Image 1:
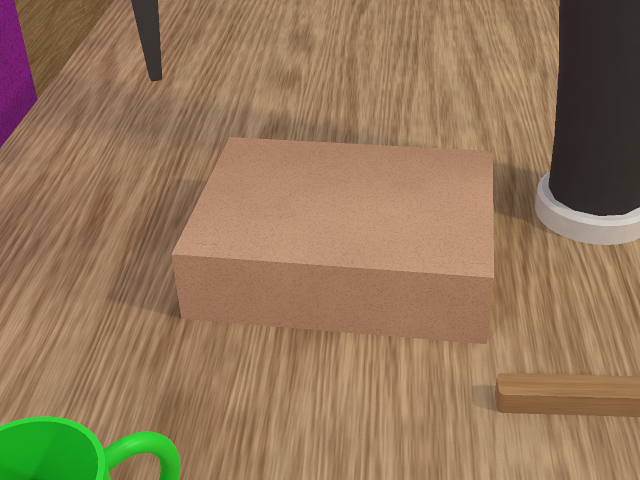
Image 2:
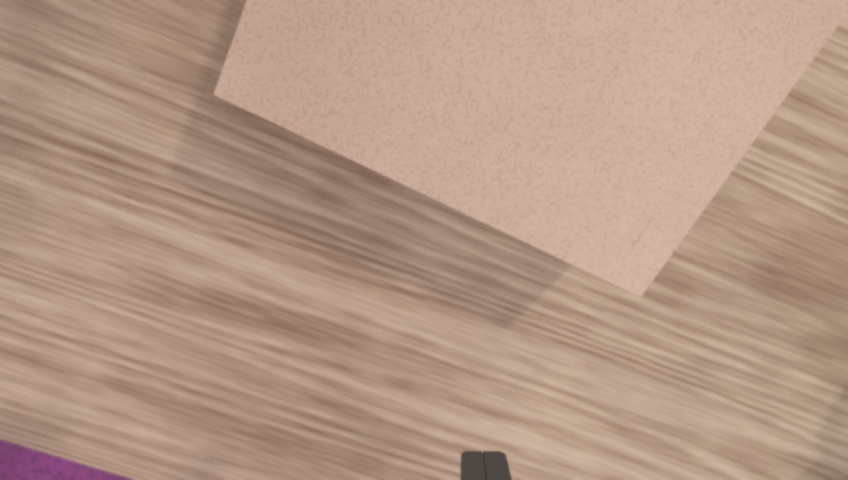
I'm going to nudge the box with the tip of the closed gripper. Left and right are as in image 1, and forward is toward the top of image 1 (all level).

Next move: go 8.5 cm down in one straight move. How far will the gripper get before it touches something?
All the way
